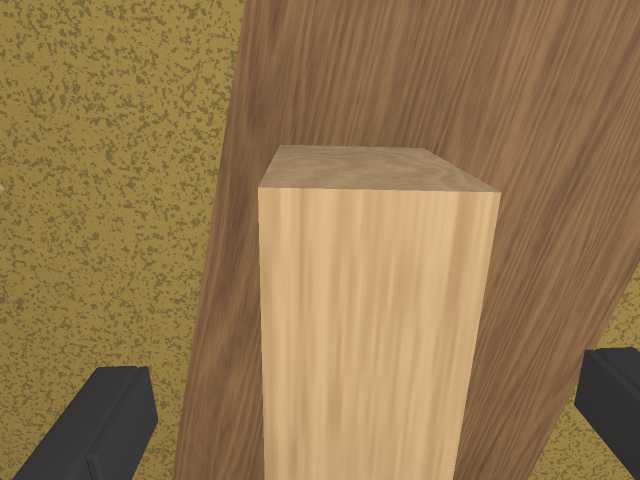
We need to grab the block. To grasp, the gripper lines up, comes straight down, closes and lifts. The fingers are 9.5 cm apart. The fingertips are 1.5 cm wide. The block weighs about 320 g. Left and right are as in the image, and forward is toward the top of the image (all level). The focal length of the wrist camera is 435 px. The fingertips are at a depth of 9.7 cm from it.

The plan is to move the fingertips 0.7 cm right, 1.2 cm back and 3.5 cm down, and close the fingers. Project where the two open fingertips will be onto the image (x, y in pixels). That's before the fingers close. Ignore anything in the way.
(220, 348) and (526, 337)

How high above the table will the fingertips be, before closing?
7.9 cm

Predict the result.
It's held firmly, and lifts cleanly.

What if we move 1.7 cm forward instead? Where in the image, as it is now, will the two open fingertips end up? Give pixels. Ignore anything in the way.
(144, 328) and (593, 311)
